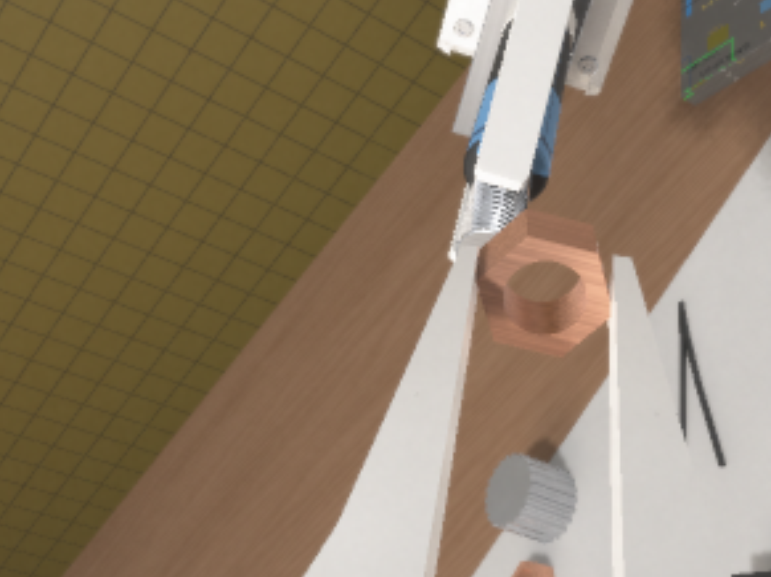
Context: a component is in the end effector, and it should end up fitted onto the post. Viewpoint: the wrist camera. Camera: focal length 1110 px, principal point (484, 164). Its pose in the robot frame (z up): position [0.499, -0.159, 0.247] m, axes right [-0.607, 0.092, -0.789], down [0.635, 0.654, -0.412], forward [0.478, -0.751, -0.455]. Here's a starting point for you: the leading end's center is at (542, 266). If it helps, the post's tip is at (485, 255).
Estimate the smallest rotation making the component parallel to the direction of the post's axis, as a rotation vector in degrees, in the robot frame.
[1, 3, -10]
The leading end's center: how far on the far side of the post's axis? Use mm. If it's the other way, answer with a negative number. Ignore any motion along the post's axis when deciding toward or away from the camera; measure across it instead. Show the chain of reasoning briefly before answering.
Leading end at (542, 266), post at (485, 255)
Gap along the axis ≈ 19.2 mm
Pushed straight on, it lands at (554, 192)
Its miss has a component of 76.1 px towards the camera
Scale that way ≈ 5.35 px/mm
Offset = 76.1 / 5.35 = 14.2 mm
So: -14.2
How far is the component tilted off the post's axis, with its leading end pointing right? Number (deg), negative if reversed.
-6
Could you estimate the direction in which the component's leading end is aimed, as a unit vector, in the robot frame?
[0.19, -0.95, -0.26]
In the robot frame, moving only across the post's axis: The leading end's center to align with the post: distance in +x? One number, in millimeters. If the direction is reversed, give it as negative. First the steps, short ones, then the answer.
Move right ≈ -8.4 mm, along [-0.49, 0.25, -0.84]
Move away from the camera ≈ 14.2 mm, along [0.87, 0.14, -0.47]
x: -8.4 × -0.49 + 14.2 × 0.87 = 16.5 mm
So: +16.5
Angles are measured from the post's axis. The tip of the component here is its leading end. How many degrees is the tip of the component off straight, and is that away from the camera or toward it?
9°, away from the camera
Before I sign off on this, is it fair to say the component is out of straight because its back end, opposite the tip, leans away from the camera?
No
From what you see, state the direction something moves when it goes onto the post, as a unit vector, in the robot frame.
[0.00, -0.96, -0.29]
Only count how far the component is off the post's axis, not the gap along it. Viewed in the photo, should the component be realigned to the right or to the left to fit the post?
Left
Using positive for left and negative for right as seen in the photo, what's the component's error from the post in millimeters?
-8.4 mm
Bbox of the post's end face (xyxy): [455, 230, 515, 280]
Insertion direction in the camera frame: [0.14, -0.51, 0.85]
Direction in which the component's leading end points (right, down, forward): [0.00, -0.39, 0.92]
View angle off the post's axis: 36°
